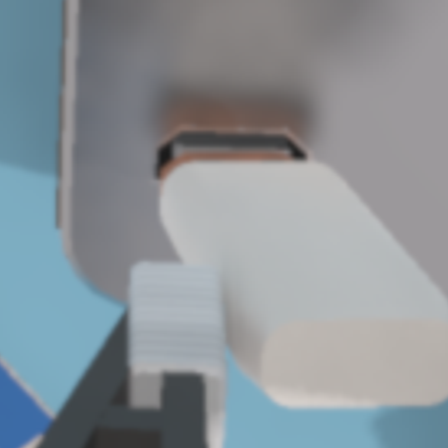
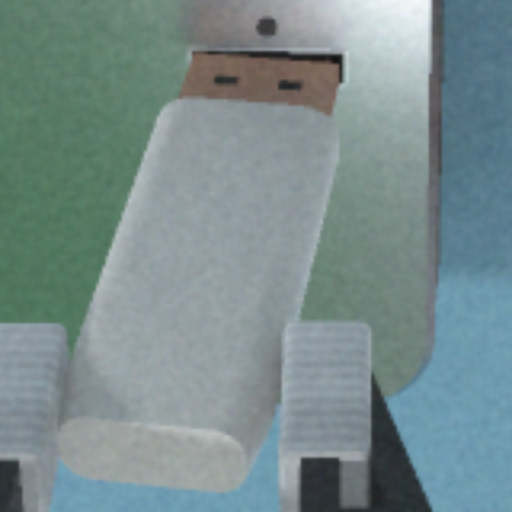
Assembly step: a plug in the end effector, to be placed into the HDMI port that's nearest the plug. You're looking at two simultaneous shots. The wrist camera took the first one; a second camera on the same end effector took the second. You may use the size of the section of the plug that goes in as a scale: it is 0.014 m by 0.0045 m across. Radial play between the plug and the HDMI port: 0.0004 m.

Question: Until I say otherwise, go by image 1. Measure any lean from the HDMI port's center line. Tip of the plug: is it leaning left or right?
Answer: Left.
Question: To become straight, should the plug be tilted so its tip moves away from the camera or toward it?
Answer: It should be tilted so its tip moves toward the camera.
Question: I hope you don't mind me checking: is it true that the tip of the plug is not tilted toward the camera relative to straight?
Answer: Yes
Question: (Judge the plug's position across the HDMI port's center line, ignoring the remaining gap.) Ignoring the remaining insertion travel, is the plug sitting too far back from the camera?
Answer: Yes.
